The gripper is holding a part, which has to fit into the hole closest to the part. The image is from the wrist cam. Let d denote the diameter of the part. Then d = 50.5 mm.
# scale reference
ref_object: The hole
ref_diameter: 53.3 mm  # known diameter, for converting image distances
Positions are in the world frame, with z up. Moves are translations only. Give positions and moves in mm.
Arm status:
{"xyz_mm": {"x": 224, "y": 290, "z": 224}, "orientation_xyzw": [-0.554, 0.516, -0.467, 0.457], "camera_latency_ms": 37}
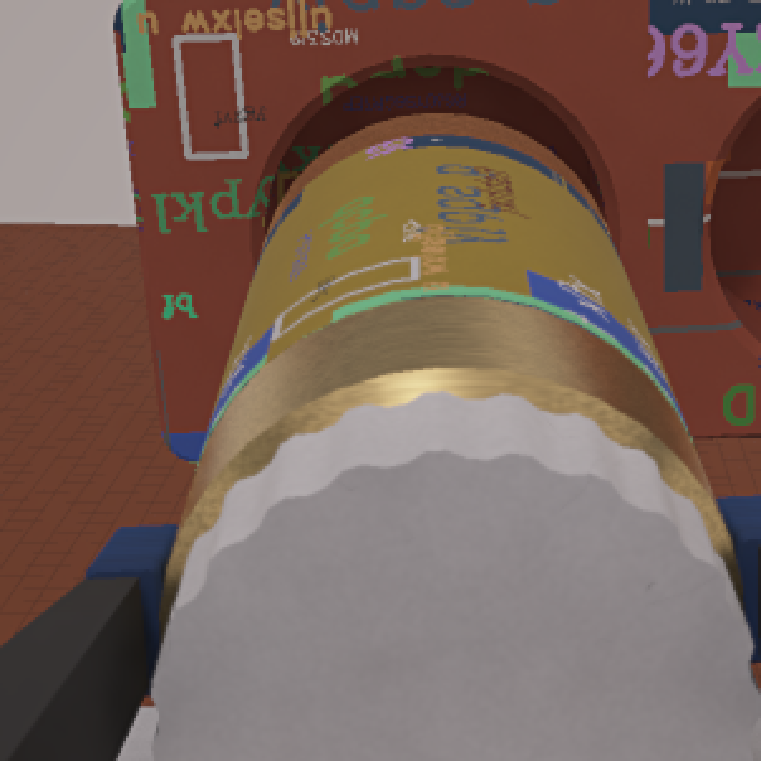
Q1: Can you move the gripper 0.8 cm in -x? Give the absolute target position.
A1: {"x": 216, "y": 290, "z": 224}
